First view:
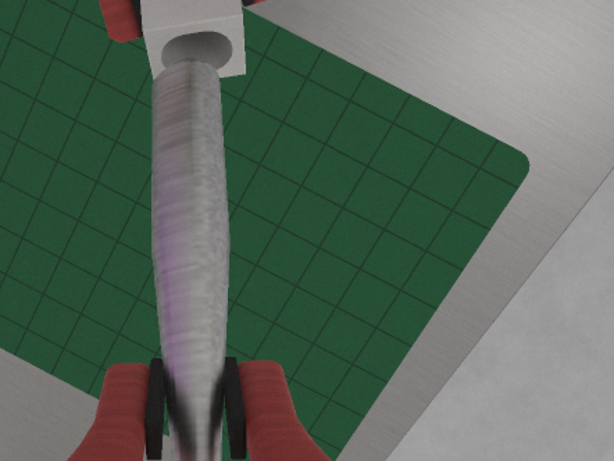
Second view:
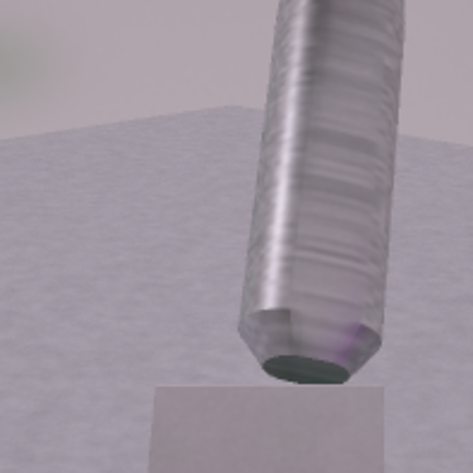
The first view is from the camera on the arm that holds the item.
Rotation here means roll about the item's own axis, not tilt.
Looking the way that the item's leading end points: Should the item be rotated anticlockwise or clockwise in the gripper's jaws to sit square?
clockwise
